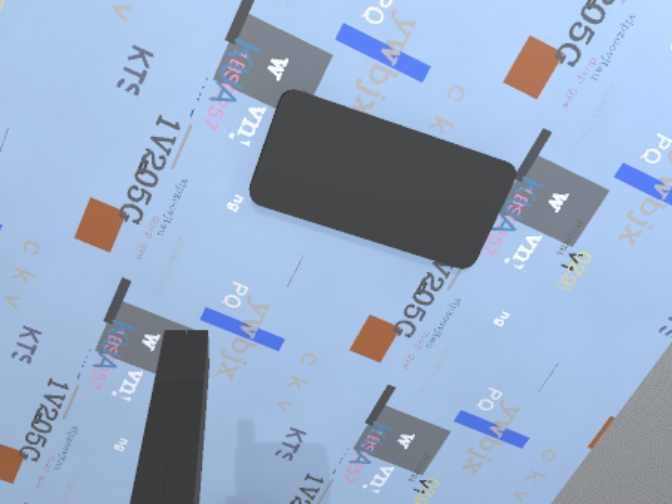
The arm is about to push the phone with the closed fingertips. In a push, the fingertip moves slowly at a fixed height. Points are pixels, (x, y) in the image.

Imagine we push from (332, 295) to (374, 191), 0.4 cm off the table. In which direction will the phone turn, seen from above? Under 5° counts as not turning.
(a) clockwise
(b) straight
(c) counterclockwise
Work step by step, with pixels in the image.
In the image, it goes mostly up.
The center of mass is at (380, 182).
The push's line passes through the center of mass.
Pushing up, through the center of mass, slides it with almost no turn.
Answer: b
